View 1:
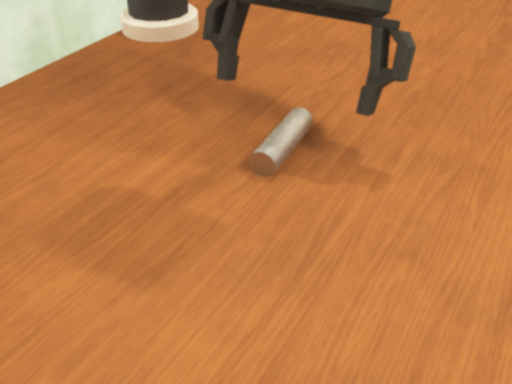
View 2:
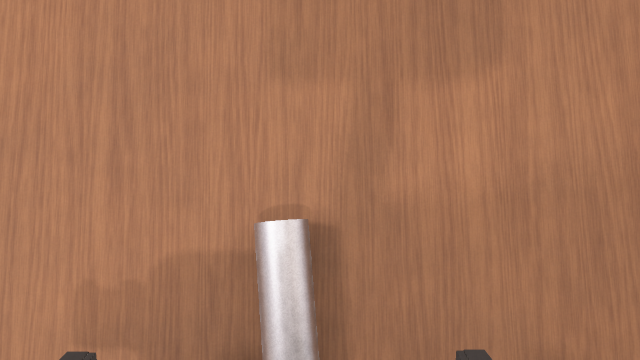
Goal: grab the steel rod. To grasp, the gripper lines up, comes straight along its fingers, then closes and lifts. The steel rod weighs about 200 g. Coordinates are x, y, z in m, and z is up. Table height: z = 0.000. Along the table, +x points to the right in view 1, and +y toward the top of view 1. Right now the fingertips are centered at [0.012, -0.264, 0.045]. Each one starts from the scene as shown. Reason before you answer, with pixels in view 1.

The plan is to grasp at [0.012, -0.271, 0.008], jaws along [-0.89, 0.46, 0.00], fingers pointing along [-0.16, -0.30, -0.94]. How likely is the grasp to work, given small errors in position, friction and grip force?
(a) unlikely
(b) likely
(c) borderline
Open fingertips: [230, 127] and [357, 159]
Their height above the table: 0.008 m
Way in: clear.
The fingers overlap it by 0.017 m from their tips.
Width at the pads: 0.021 m
Once gripped, the pads press on it head-on.
Weight: about 200 g
Center of mass: [282, 140]
The pads can hold that.
Answer: b

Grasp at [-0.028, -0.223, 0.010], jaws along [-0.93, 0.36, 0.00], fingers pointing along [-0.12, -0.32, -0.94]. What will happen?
Open fingertips: [183, 101] and [301, 122]
Their height above the table: 0.010 m
Way in: a finger hits the steel rod at [303, 109].
Answer: A finger hits the steel rod on the way in.

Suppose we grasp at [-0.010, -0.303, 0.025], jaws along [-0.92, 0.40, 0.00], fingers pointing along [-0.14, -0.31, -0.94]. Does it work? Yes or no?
Open fingertips: [196, 131] and [335, 160]
Their height above the table: 0.025 m
Way in: clear.
Between the pads: nothing. They close 0.001 m short of it.
Answer: No
